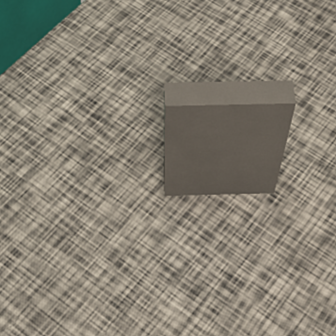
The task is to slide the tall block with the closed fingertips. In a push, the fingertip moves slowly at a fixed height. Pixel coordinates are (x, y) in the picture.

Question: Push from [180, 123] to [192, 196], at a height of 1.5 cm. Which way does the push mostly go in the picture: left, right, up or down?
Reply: down

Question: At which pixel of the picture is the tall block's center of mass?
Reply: [223, 142]

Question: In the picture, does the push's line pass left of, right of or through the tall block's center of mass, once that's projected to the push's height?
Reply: Left of it

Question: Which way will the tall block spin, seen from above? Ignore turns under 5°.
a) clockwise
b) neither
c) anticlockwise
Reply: c
